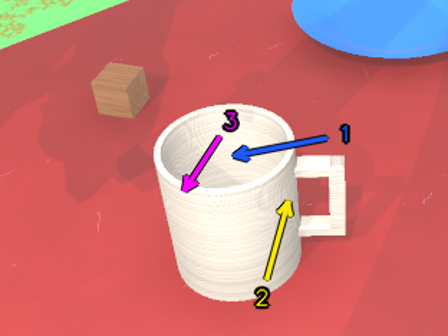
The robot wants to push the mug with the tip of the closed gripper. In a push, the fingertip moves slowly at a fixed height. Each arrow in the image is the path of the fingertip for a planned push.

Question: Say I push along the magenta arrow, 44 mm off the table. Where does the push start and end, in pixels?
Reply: From (219, 137) to (185, 189)

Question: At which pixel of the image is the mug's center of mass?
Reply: (244, 209)

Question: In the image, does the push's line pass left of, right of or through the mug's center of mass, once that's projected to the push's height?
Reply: Left of it

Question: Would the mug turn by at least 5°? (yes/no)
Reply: yes
